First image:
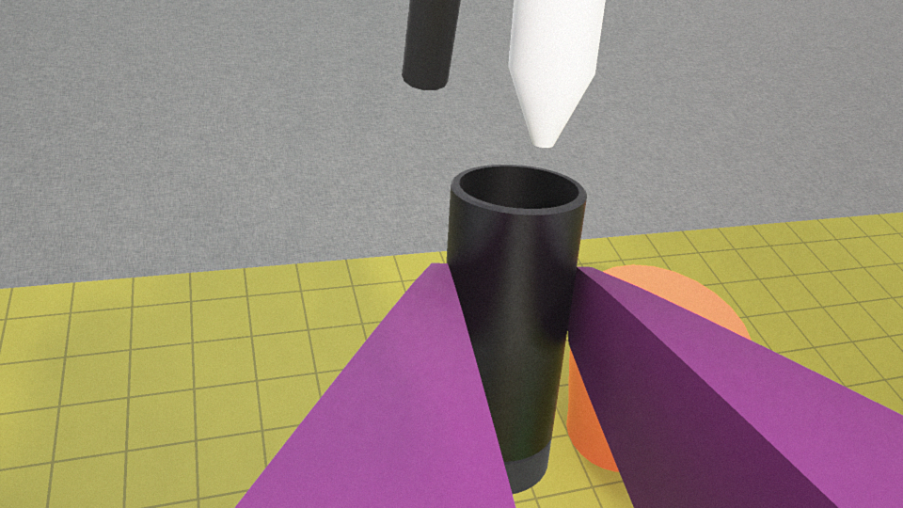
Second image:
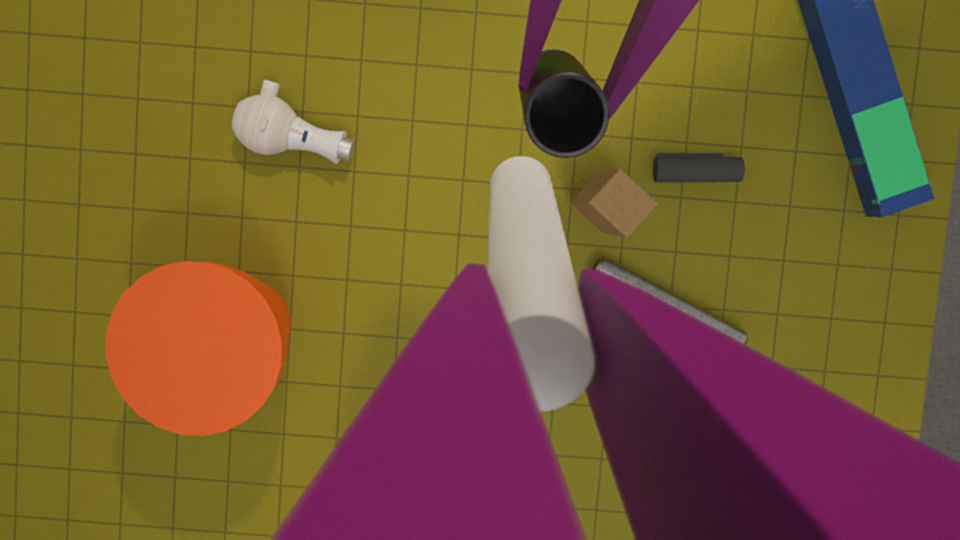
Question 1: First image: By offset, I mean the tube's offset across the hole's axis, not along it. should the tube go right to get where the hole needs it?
no

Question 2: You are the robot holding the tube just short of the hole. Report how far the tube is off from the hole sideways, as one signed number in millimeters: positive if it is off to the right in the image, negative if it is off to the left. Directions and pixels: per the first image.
+3.1 mm

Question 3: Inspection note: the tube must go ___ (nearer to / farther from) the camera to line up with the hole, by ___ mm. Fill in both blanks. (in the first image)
Nearer to, 17.4 mm
